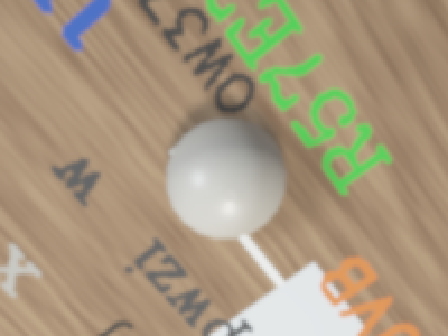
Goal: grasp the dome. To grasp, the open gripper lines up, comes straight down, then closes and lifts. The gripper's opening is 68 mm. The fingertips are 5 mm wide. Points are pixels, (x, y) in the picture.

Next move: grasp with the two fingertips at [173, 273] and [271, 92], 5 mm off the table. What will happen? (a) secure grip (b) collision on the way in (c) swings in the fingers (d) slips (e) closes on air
a
